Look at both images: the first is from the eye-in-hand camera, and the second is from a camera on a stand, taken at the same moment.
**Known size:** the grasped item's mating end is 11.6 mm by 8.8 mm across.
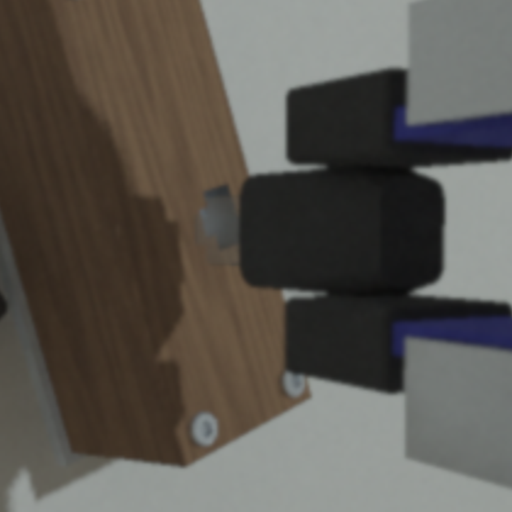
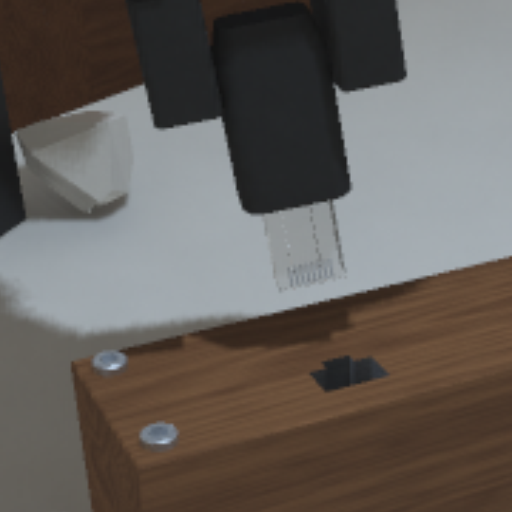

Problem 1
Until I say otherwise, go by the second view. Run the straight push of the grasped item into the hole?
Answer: Not yet. Tilt the grasped item's back end 8° to the right and 7° toward the viewer, pivoting on its leading end. Twist it 16° anticlockwise, as seen from its back end. Move the grasped item 6.3 mm to the right and 11.7 mm toward the viewer. Then push it straight in.
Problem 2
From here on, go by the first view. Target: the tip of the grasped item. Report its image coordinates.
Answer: (220, 230)
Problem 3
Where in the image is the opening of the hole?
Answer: (223, 216)
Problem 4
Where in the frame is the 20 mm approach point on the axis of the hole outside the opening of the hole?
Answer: (300, 201)
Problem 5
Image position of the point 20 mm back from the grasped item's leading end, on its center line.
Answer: (294, 230)
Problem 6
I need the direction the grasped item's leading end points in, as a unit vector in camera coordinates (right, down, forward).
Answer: [-0.44, -0.02, 0.90]
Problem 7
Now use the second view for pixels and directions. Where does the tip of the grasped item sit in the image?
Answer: (310, 278)
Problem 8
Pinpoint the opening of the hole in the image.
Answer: (349, 374)
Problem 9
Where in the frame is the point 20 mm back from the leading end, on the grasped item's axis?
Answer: (289, 166)
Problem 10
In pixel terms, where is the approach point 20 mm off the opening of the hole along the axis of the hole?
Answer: (347, 268)
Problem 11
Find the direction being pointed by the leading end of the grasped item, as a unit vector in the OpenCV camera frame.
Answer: [0.15, 0.87, 0.47]
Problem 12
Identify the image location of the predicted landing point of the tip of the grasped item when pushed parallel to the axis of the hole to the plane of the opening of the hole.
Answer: (312, 340)
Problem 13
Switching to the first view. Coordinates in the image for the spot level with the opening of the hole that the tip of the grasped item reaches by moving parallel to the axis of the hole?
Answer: (176, 238)
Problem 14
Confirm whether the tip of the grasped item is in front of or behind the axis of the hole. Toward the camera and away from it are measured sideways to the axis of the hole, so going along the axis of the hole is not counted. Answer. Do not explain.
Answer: In front
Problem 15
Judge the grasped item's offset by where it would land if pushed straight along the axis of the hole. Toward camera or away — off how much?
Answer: 13.0 mm toward the camera.
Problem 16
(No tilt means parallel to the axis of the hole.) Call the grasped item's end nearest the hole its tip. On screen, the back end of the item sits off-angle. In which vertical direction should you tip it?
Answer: Up
